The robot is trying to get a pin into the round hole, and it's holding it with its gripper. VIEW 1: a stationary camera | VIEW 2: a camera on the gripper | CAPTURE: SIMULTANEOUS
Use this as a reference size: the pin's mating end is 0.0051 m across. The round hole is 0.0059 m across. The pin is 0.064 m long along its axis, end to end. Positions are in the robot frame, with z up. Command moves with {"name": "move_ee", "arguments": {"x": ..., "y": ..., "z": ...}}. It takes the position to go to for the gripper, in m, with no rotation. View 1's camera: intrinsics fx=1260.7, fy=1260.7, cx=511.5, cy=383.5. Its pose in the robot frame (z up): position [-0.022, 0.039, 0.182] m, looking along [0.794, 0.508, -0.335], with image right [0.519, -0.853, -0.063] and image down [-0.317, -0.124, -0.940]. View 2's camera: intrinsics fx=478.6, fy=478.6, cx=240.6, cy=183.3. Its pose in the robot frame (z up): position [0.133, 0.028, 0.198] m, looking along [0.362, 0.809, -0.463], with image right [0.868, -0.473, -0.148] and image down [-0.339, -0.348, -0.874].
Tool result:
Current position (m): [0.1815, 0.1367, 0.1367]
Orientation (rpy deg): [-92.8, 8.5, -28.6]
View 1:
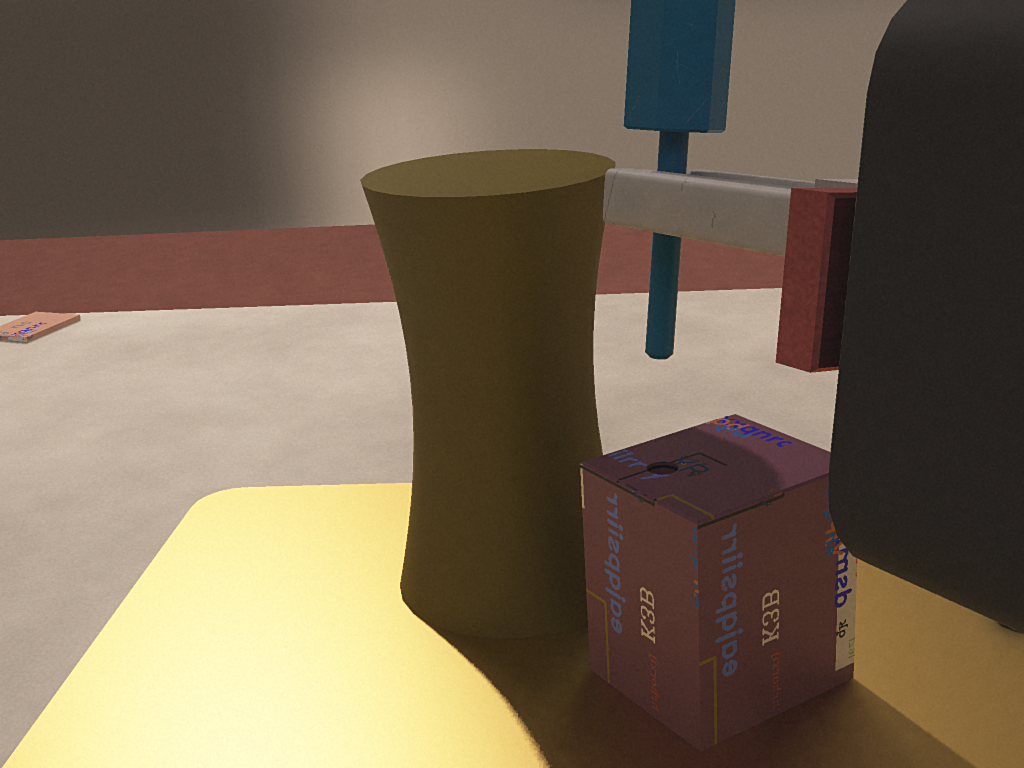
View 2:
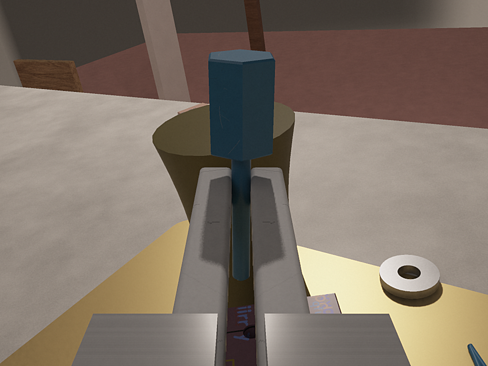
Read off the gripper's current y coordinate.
0.1367

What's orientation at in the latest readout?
[-92.8, 8.5, -28.6]

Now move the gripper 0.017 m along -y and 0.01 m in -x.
{"name": "move_ee", "arguments": {"x": 0.1715, "y": 0.1197, "z": 0.1367}}
